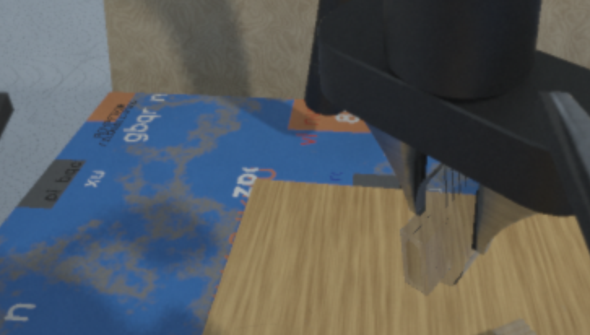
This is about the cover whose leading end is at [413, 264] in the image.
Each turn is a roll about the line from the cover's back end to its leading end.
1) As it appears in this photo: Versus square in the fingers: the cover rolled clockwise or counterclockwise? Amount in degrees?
counterclockwise, 5 deg
